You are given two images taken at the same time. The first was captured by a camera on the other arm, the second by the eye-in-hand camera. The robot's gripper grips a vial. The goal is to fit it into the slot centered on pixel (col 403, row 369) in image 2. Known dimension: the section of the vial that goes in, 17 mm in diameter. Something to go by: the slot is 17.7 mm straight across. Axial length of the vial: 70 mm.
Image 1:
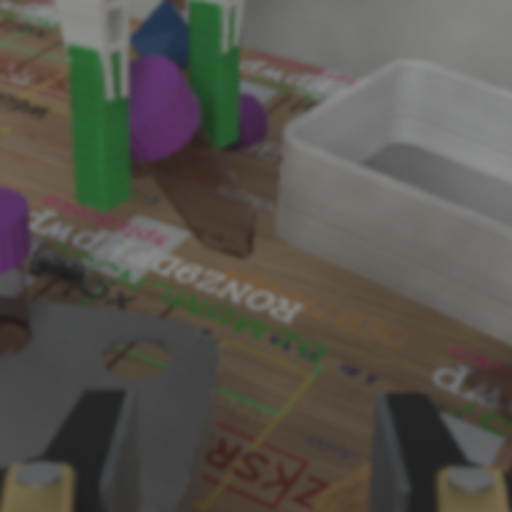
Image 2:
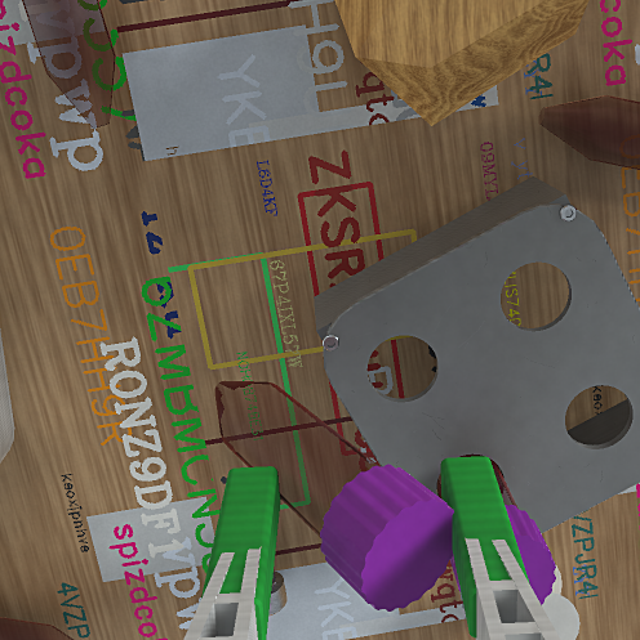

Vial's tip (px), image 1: [245, 252]
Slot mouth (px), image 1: [137, 356]
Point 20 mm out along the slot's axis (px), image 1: [136, 292]
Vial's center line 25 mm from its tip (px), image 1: [211, 201]
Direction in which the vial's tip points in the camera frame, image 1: [0.35, 0.41, 0.85]
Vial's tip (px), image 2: [222, 389]
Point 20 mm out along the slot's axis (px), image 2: [414, 402]
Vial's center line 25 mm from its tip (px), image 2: [277, 437]
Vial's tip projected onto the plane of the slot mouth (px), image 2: [225, 373]
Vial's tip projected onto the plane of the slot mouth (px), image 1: [243, 280]

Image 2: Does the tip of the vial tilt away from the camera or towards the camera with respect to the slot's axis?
Towards

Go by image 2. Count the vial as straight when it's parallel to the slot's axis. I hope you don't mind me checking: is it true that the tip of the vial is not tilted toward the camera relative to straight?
No

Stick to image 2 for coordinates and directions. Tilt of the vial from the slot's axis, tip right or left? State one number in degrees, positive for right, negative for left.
-31.2

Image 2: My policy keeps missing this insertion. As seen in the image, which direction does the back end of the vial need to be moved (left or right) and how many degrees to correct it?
Left, 31.2 degrees

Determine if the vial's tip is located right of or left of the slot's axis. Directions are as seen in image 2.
Left

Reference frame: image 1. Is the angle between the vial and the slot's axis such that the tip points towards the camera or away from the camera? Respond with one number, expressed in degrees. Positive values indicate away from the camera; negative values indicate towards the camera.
+22.3

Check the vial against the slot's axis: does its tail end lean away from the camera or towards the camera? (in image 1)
Towards

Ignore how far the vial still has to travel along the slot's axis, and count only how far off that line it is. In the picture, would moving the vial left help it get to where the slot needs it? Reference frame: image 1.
Yes
